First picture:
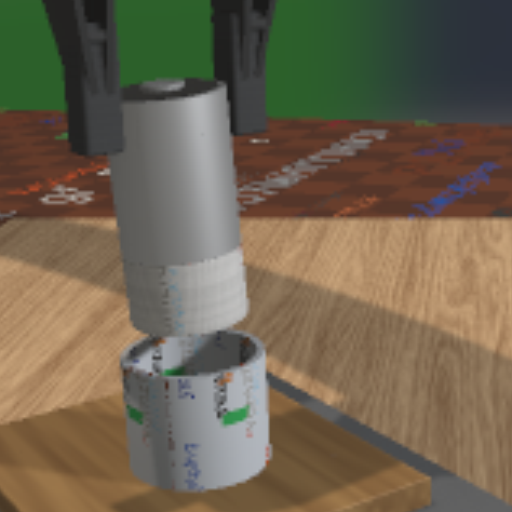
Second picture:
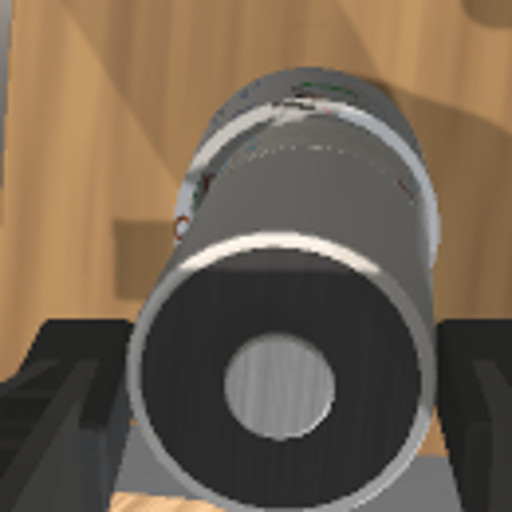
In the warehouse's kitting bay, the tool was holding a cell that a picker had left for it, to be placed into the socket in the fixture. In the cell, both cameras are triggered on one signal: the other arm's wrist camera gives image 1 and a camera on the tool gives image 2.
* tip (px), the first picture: (189, 316)
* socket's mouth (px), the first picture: (192, 351)
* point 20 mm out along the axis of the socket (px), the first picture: (186, 264)
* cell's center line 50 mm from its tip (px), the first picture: (162, 89)
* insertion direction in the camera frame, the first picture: [0.05, 0.94, 0.33]
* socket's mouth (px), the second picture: (306, 230)
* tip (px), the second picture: (316, 228)
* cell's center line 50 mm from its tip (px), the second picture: (279, 383)
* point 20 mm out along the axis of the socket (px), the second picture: (303, 277)
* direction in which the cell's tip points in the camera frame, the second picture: [0.08, -0.22, 0.97]
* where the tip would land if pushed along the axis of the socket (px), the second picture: (317, 213)
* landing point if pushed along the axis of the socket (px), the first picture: (191, 347)
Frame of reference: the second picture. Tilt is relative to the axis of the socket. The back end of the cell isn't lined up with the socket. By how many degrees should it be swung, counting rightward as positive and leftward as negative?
+3°
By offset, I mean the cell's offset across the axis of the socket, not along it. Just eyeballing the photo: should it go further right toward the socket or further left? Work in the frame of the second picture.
It should go further left.
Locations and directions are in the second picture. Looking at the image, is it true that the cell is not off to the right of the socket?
No
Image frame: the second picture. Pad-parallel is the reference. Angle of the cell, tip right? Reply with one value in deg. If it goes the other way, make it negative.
5
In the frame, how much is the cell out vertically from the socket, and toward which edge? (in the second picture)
2.1 mm, toward the top edge
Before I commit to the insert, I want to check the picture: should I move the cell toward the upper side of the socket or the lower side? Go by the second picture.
Move it toward the lower side in the picture.
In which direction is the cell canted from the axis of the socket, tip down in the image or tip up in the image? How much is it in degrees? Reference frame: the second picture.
0°
